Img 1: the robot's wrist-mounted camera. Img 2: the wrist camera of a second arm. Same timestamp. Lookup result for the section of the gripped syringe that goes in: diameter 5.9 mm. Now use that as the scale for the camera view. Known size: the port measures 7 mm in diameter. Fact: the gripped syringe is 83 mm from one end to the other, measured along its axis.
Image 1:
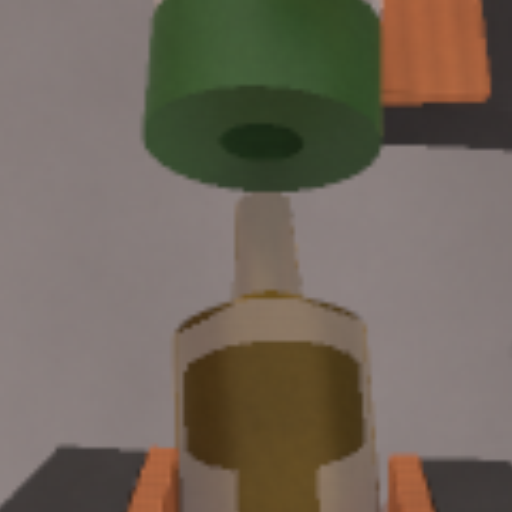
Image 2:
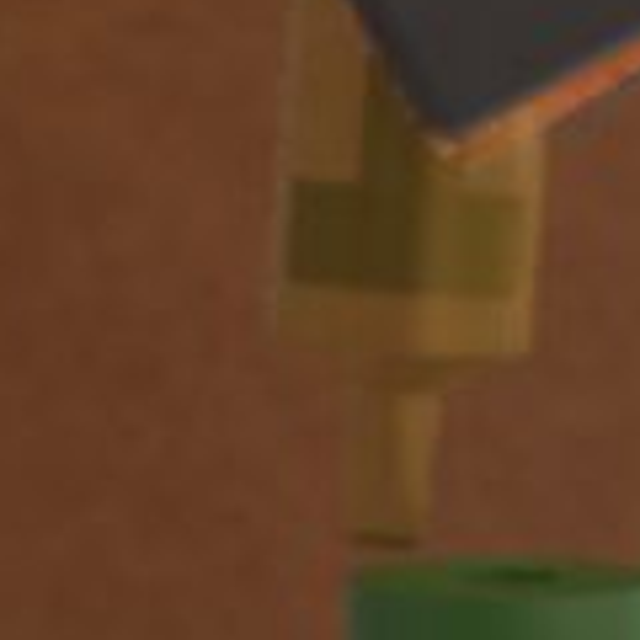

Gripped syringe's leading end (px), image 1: x=263, y=204
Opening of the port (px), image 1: x=261, y=142
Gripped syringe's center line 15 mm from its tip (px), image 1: x=271, y=363
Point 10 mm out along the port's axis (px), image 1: x=257, y=254
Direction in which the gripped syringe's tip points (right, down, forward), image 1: [-0.05, -0.82, 0.57]
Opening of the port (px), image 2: x=505, y=576
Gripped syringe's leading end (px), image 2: x=383, y=541
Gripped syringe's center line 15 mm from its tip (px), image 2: x=400, y=302
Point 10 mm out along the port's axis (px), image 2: x=505, y=417
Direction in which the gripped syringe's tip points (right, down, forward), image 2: [-0.08, 1.00, 0.01]
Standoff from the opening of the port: 0.002 m
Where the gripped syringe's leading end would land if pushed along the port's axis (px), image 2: x=383, y=576
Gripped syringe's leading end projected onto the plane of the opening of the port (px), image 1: x=263, y=181
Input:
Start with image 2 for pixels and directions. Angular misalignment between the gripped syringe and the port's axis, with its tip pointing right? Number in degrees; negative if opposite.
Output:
-4
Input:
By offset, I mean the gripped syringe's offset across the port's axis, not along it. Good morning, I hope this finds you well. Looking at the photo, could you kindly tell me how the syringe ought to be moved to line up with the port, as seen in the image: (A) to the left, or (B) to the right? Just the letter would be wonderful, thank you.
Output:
B
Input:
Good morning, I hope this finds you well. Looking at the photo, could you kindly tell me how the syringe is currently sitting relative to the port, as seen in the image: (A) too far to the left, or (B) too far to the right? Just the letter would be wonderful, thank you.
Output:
A
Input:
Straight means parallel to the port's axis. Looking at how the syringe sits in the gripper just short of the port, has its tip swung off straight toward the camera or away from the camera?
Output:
Its tip has swung 5° away from the camera.
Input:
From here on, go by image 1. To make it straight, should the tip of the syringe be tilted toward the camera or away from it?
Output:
The tip should be tilted 5° toward the camera.
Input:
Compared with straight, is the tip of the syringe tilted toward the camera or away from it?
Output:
The tip is tilted 5° away from the camera.
